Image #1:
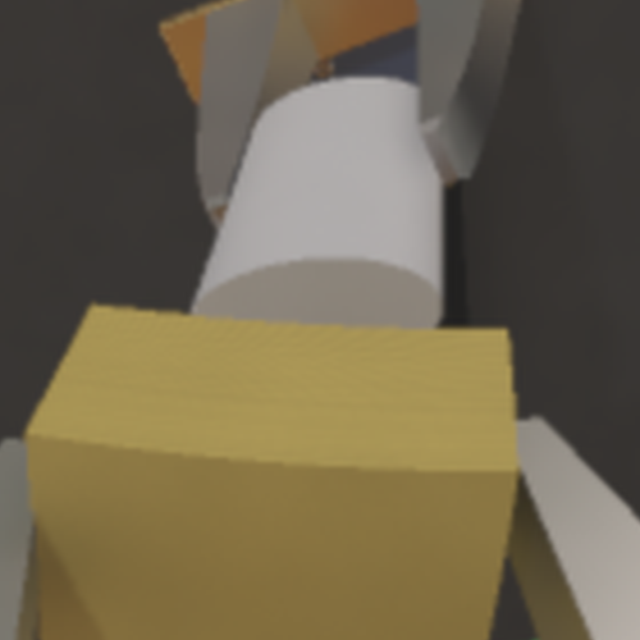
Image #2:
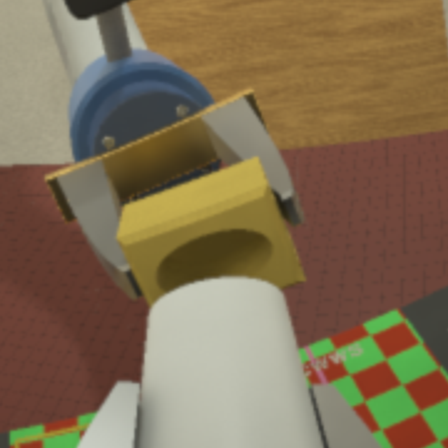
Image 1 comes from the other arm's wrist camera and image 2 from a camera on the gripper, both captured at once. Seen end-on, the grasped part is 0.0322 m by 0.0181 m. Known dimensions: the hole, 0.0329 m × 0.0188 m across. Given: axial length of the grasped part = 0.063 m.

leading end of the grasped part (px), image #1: (313, 319)
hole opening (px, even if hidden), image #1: (290, 430)
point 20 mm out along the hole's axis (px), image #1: (309, 336)
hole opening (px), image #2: (213, 264)
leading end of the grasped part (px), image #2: (216, 311)
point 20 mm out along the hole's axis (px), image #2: (216, 302)
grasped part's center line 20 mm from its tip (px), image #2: (220, 358)
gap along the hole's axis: 2.42 cm
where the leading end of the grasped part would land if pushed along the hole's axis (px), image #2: (213, 264)
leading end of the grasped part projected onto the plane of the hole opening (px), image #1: (292, 431)
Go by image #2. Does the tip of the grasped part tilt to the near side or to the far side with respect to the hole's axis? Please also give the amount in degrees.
0°
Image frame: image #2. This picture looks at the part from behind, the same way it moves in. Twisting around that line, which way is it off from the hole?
Clockwise.
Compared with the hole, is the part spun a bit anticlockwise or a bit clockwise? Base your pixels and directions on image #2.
clockwise
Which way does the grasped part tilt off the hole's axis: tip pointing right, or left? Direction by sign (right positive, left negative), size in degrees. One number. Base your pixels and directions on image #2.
0
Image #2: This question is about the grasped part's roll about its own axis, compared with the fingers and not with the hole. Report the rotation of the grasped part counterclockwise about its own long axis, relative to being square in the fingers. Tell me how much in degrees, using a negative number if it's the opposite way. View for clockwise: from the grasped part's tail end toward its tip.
13
